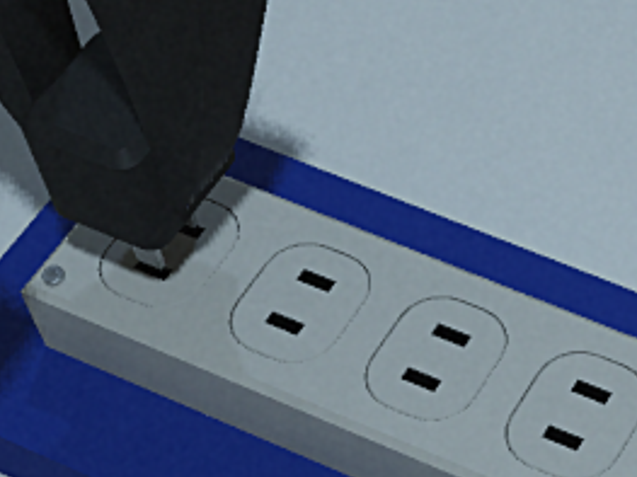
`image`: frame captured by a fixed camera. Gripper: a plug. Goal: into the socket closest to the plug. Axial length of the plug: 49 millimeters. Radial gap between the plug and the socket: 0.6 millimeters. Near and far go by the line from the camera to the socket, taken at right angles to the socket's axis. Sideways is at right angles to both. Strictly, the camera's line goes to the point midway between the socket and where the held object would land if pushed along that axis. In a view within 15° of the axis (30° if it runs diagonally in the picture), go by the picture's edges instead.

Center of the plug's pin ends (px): (168, 242)
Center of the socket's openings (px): (169, 248)
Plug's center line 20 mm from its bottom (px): (146, 183)
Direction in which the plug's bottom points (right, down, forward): [0.00, 0.54, 0.84]
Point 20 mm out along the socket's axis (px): (148, 189)
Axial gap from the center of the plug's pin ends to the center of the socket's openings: 1.6 mm
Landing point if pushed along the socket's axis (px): (169, 246)
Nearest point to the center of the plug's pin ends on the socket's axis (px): (168, 243)
